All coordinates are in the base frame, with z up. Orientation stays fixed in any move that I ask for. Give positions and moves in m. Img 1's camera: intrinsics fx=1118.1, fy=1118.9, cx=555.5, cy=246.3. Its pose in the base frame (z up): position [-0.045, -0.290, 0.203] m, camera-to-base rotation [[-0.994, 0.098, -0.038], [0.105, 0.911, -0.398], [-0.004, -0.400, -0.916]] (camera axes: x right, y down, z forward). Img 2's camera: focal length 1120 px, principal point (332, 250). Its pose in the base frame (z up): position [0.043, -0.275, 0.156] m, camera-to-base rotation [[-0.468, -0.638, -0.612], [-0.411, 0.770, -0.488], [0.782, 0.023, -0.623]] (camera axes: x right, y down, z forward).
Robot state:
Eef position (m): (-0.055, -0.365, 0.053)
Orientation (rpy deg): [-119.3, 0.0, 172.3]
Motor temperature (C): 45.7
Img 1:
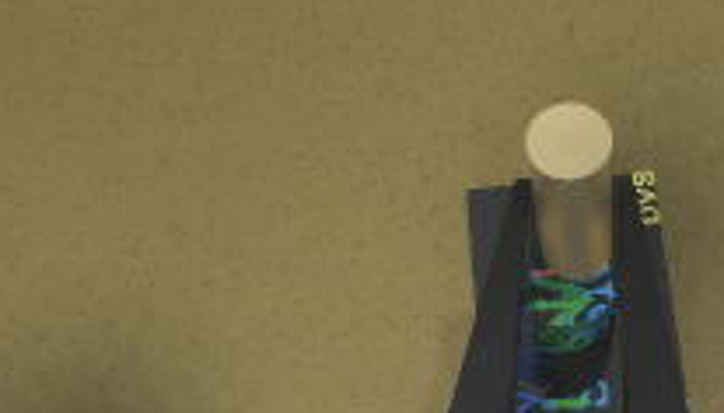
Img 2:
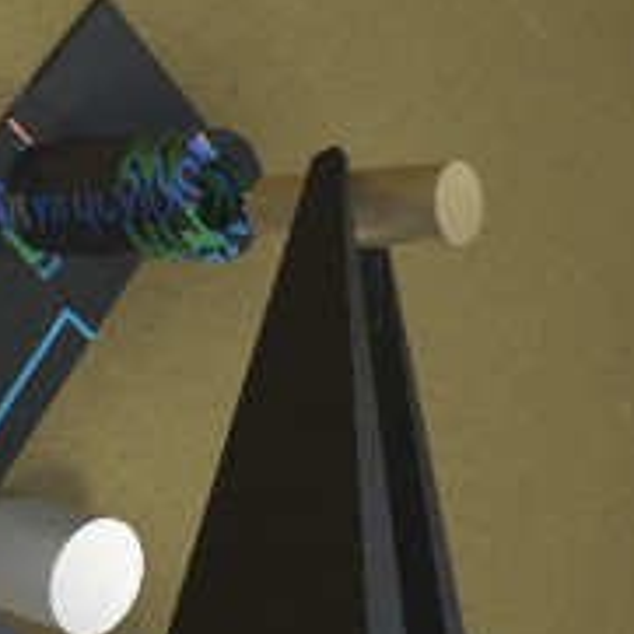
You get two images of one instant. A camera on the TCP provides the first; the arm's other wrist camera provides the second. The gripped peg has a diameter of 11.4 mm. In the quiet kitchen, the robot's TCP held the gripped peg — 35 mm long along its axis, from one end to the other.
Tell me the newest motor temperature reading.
45.7 C
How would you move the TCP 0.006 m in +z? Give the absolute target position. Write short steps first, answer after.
Now at (-0.055, -0.365, 0.053)
Move by (0.000, 0.000, 0.006)
x: -0.055 + 0.000 = -0.055
y: -0.365 + 0.000 = -0.365
z: 0.053 + 0.006 = 0.059
Answer: (-0.055, -0.365, 0.059)
